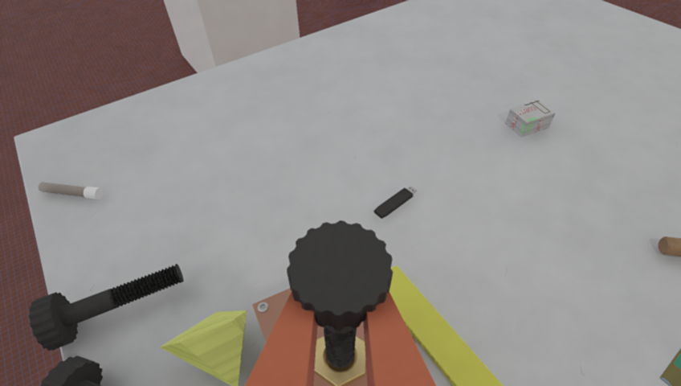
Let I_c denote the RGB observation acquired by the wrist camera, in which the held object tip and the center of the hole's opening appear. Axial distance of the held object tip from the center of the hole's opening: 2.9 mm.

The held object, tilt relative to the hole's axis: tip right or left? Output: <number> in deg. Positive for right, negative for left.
-1.3

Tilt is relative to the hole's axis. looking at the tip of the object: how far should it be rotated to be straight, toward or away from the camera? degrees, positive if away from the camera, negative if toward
-2.7°

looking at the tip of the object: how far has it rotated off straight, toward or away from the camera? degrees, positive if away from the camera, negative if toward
+2.7°

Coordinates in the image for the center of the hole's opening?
(340, 355)

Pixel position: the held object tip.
(340, 353)

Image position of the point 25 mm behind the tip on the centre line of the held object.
(340, 336)

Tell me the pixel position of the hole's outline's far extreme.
(339, 340)

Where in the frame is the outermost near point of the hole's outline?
(341, 371)

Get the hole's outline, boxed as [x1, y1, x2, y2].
[324, 340, 355, 371]

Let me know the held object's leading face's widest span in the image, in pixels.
27

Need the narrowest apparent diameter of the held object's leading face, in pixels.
26

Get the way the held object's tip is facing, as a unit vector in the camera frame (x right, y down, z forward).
[0.00, 0.64, 0.77]

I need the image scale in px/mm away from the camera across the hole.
1.8

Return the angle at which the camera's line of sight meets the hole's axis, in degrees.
20.5
